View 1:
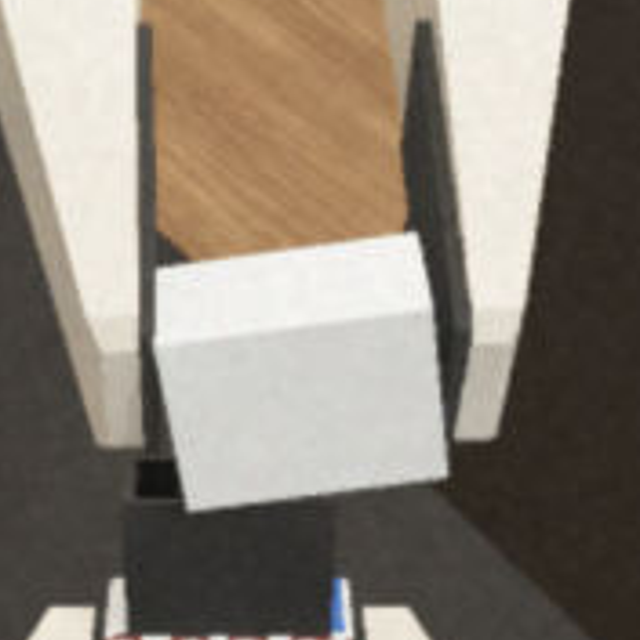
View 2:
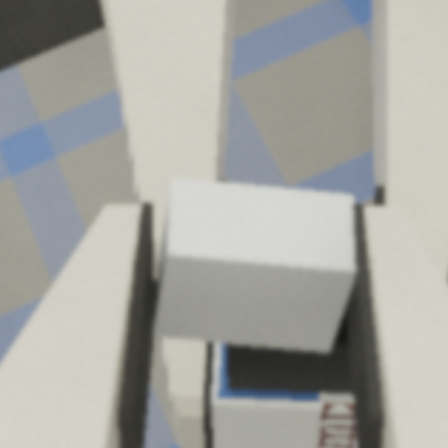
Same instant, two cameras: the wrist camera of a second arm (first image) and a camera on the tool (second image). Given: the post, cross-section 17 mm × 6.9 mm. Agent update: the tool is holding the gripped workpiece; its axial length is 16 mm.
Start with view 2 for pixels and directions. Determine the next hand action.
Swing the gripped workpiece's back end 8 deg left and 7 deg closer to the camera, pivoting on its leading end. Shift the gripped workpiece 6.7 mm right. Then slide it straight on.
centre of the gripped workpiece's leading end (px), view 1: (313, 455)
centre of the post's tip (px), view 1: (229, 478)
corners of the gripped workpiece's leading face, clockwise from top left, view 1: (186, 433), (432, 400), (448, 479), (188, 513)
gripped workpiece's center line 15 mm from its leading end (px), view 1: (290, 302)
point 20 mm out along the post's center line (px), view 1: (229, 255)
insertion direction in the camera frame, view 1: [0.00, 0.85, 0.53]
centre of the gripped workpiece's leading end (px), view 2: (241, 308)
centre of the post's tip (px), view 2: (298, 317)
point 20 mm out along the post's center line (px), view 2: (303, 231)
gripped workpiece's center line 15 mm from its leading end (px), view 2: (260, 231)
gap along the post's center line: 2.1 mm
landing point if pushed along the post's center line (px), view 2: (241, 316)
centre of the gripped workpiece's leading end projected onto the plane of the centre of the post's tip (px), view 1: (312, 477)
